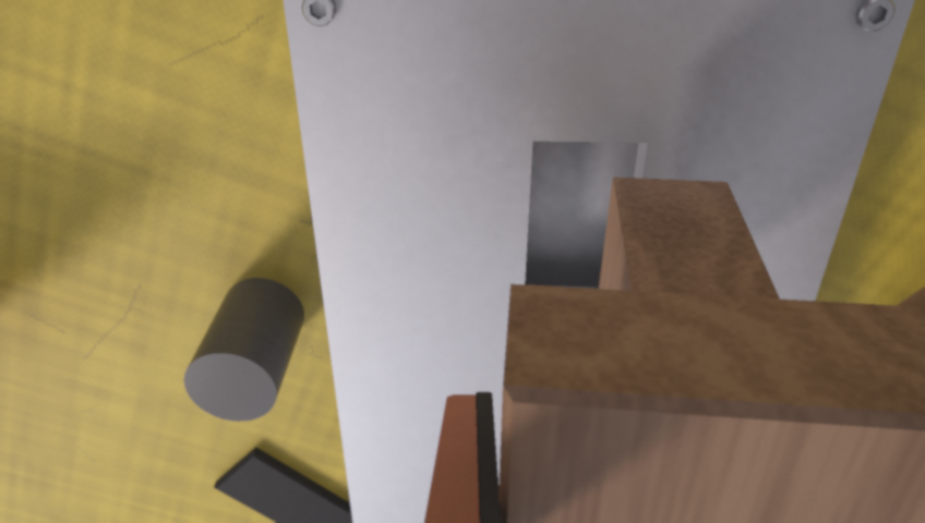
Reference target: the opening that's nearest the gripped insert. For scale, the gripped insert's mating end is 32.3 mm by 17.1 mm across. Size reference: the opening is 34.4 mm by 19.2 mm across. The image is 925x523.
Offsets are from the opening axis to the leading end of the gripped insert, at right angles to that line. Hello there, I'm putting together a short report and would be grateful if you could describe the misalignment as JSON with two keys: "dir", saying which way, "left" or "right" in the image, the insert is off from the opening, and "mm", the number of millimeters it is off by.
{"dir": "right", "mm": 10}
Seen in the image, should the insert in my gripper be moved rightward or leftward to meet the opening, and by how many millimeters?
Leftward, 10 mm
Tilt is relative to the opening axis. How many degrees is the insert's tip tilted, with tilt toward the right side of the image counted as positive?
3°
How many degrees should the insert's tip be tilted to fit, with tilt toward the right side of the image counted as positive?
-3°
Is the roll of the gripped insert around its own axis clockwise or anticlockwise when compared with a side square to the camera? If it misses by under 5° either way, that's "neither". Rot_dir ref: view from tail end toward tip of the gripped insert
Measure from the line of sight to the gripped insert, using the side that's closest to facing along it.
clockwise
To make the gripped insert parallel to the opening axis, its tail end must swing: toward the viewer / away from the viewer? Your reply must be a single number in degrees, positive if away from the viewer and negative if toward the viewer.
1
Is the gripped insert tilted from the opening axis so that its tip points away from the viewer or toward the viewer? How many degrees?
1° away
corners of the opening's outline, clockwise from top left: [532, 141], [647, 142], [622, 306], [523, 304]
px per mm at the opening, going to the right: 5.6
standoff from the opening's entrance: 14 mm
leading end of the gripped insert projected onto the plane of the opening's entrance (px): [640, 225]
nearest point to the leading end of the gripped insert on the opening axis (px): [589, 272]
